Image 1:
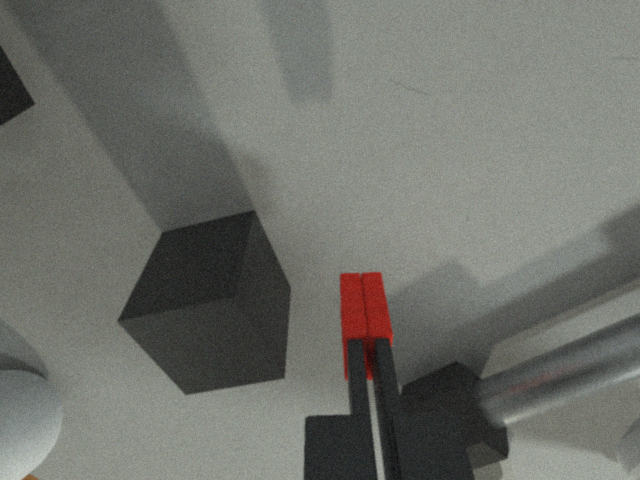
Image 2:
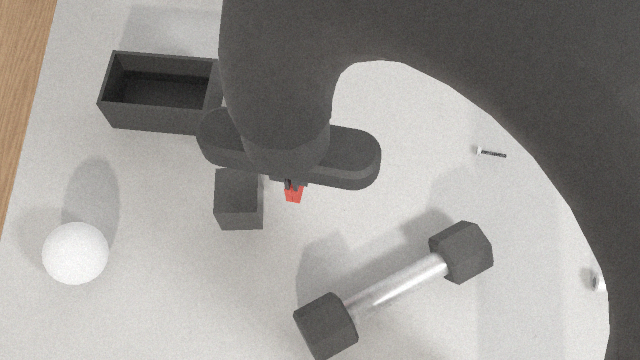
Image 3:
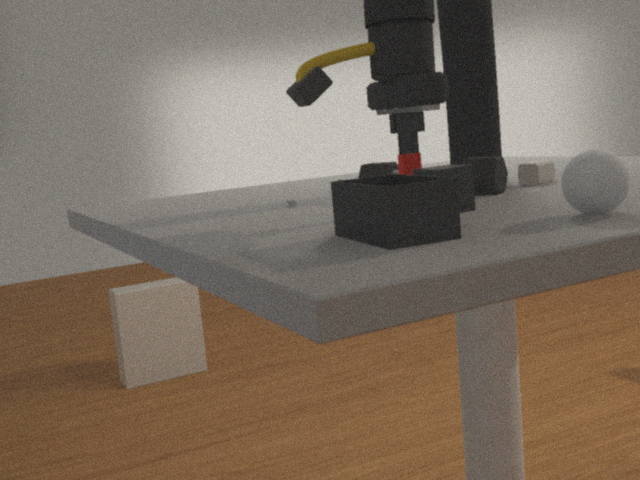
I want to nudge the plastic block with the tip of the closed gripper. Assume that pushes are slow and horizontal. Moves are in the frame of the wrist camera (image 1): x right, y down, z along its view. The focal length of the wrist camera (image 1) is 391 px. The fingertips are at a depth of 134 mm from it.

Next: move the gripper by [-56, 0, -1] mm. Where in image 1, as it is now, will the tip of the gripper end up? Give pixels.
[195, 295]

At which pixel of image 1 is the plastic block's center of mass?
[220, 301]

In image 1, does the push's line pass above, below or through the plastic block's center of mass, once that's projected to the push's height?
Above it

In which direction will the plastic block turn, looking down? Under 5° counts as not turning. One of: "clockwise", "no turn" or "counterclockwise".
counterclockwise
